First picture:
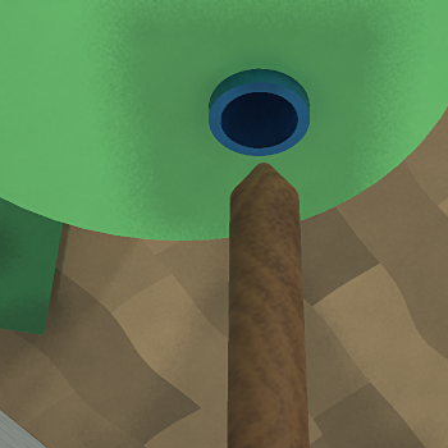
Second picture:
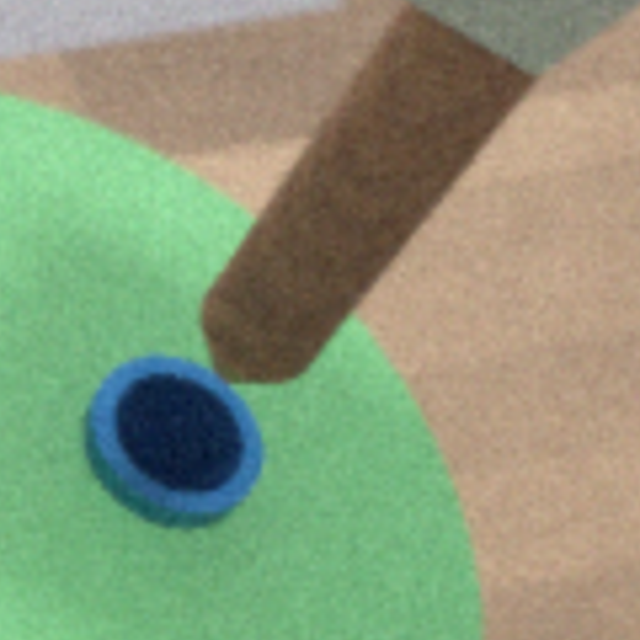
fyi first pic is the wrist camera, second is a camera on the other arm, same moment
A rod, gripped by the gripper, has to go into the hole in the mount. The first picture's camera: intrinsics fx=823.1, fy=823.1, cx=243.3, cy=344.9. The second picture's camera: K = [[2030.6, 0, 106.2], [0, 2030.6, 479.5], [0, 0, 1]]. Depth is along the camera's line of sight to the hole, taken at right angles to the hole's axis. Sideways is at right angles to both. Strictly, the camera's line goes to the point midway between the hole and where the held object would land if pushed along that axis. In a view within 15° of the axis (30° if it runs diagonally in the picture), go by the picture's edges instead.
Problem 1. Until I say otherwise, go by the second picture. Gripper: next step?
It's lined up and straight, so slide it straight in.
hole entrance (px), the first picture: [259, 121]
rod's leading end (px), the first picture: [263, 168]
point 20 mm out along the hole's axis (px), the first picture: [260, 220]
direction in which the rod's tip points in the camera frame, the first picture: [0.00, -0.87, 0.49]
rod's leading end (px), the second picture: [227, 371]
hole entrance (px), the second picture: [179, 432]
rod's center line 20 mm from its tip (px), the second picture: [330, 231]
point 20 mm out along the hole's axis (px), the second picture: [272, 305]
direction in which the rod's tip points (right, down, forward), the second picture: [-0.35, 0.50, 0.80]
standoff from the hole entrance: 9.7 mm
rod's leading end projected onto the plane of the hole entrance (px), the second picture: [184, 429]
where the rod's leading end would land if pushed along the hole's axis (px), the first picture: [263, 122]
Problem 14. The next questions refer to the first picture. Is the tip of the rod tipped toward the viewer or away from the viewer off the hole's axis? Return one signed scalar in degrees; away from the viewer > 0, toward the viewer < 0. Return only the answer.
0
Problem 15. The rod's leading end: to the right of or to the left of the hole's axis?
right
